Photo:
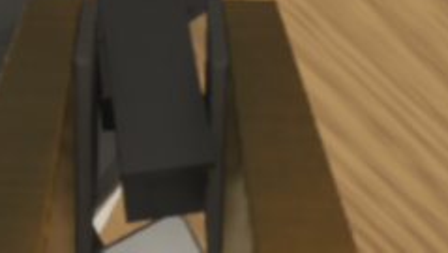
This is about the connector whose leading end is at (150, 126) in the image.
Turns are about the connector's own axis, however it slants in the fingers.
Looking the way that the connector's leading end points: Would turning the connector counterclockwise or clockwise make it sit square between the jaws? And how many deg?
clockwise, 9 degrees
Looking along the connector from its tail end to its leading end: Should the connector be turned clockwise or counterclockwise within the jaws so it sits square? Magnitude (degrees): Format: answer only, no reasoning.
clockwise, 9 degrees
